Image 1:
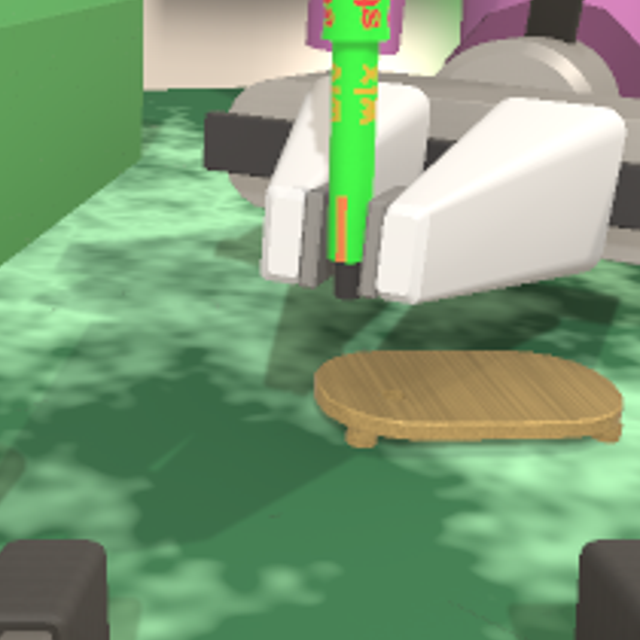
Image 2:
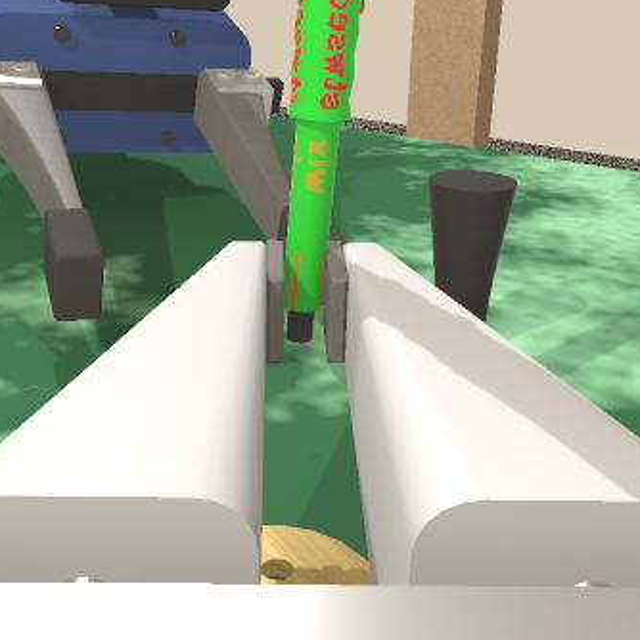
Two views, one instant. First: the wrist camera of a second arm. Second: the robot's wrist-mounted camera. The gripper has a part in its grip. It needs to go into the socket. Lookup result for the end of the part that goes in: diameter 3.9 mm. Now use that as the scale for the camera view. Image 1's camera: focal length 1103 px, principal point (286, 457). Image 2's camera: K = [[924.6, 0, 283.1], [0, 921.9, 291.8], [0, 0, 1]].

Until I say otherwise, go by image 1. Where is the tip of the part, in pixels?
(347, 295)
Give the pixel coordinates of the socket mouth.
(393, 395)
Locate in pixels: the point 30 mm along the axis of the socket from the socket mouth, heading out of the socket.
(414, 215)
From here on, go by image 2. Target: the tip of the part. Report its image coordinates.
(298, 338)
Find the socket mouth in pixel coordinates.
(277, 569)
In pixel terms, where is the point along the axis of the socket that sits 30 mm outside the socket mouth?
(280, 368)
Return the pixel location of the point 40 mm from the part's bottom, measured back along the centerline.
(323, 66)
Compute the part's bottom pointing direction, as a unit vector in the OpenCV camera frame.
[-0.08, 0.93, 0.36]
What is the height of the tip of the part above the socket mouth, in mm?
23 mm
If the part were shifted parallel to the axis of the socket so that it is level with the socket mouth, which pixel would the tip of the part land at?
(295, 472)
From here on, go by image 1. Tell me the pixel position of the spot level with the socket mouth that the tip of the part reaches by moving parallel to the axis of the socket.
(333, 447)
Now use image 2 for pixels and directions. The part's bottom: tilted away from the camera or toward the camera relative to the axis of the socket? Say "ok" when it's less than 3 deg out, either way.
ok
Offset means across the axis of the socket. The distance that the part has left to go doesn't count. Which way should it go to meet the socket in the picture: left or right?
Left
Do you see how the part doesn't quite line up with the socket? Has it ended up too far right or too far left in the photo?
It's ended up too far right.
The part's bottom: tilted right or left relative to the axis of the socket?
left
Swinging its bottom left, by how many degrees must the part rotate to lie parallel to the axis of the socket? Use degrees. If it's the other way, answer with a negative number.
-3.5
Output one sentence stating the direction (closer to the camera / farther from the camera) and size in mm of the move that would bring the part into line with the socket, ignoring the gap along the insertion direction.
Move it 24 mm closer to the camera.
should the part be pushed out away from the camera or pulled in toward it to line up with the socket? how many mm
pulled in toward the camera, 24 mm
